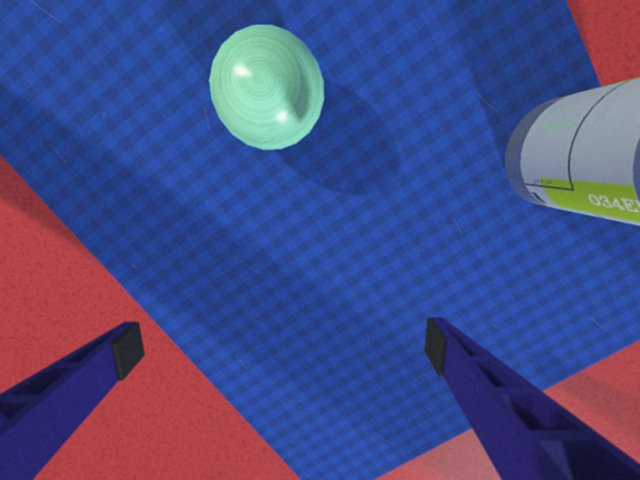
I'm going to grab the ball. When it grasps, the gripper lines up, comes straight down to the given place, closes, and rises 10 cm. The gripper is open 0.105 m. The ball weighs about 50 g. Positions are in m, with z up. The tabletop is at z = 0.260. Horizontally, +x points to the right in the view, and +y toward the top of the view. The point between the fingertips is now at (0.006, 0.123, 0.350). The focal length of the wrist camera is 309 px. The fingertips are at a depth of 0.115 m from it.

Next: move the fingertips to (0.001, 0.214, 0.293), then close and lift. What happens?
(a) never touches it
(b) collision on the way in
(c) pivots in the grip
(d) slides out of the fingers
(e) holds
e

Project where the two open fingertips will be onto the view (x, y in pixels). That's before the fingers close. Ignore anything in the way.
(169, 101) and (389, 99)

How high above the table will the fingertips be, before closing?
0.033 m
